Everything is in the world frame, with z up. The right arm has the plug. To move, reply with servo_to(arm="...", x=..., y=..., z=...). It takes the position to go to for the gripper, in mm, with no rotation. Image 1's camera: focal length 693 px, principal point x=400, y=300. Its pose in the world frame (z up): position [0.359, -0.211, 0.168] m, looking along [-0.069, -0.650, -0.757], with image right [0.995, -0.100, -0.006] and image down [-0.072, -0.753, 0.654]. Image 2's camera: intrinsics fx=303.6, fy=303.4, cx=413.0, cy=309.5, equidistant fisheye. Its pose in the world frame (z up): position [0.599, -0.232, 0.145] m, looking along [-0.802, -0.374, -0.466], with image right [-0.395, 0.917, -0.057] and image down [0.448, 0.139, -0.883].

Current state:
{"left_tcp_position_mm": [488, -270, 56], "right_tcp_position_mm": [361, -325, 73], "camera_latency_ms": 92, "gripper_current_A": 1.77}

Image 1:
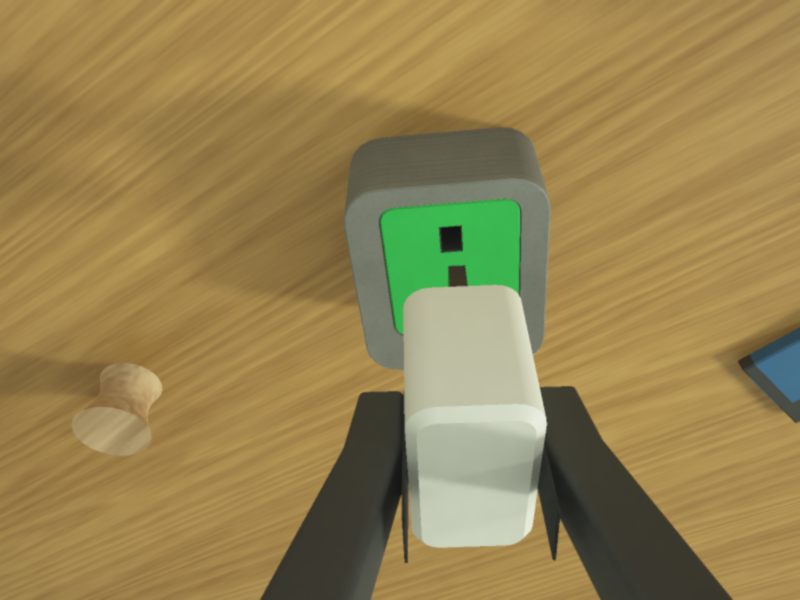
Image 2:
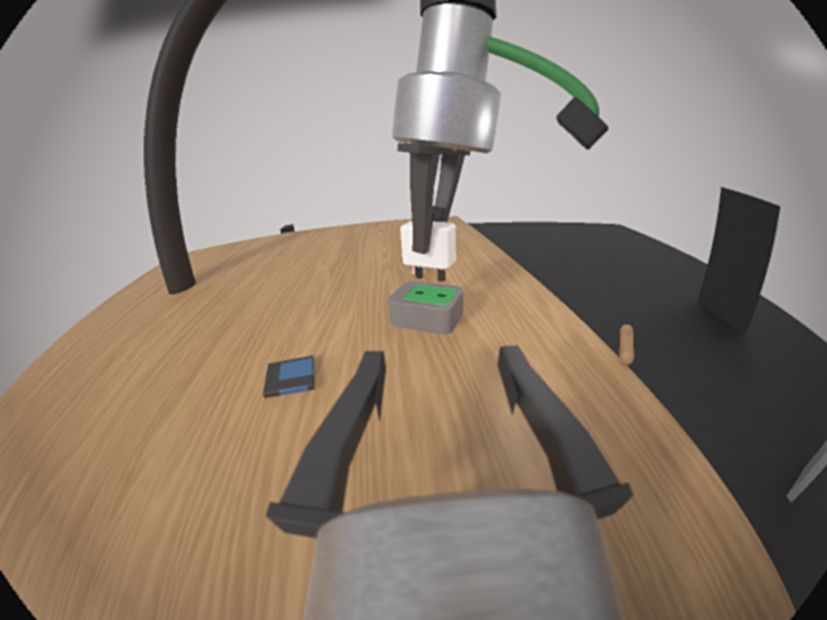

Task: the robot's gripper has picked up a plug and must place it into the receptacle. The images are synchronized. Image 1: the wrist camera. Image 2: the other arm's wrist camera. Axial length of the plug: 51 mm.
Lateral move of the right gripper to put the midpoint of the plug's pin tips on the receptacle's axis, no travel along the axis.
servo_to(arm="right", x=361, y=-325, z=73)
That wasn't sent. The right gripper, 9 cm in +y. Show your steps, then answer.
Now at [361, -325, 73]
Move by [0, 90, 0]
x: 361 + 0 = 361
y: -325 + 90 = -235
z: 73 + 0 = 73
Final answer: servo_to(arm="right", x=361, y=-235, z=73)
